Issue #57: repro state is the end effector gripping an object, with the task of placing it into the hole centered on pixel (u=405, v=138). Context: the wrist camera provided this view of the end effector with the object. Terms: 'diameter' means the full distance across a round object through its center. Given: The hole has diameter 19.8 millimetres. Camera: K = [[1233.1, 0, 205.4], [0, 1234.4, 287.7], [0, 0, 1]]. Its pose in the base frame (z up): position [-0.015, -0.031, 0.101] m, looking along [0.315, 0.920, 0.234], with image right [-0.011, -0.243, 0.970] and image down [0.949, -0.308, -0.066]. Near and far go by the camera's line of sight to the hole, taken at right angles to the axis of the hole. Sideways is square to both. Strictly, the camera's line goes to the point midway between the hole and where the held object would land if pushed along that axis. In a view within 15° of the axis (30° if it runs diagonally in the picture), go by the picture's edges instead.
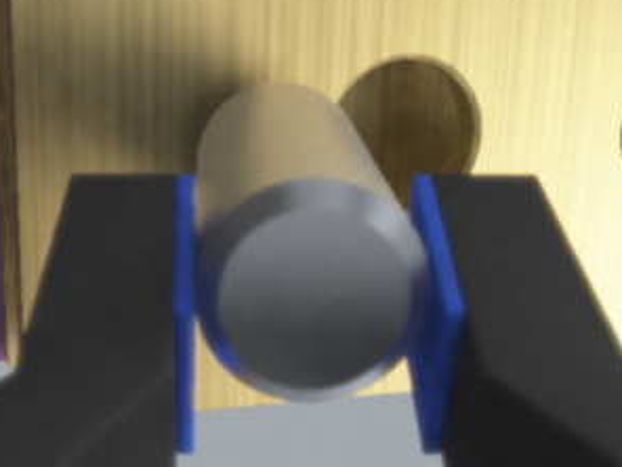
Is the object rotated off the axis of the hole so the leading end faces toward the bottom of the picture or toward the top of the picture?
up
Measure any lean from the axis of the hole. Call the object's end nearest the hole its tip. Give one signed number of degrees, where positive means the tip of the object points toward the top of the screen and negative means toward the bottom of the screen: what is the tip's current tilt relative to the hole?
7
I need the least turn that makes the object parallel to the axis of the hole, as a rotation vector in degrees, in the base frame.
[-14, 0, 0]
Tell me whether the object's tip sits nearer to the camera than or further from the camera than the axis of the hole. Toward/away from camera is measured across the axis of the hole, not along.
nearer
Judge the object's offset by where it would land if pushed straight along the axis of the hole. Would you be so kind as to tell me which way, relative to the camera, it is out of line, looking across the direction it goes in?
Toward the camera
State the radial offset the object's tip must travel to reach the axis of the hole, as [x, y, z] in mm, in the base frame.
[-1.1, 0.0, 18.0]
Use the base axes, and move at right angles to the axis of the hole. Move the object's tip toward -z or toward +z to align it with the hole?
+z
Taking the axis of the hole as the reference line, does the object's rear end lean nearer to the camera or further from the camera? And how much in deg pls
nearer, 12°
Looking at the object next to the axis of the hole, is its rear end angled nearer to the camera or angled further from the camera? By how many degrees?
nearer, 12°
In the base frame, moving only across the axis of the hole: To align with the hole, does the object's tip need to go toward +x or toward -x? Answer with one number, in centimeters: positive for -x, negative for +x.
0.11
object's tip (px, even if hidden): (277, 159)
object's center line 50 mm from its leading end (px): (311, 292)
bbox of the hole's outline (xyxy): [331, 60, 477, 214]
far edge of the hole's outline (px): (463, 174)
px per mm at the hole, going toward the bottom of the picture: 8.0
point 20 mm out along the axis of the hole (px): (475, 173)
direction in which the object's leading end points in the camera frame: [0.00, -0.32, 0.95]
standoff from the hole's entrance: 0.37 cm
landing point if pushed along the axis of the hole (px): (268, 153)
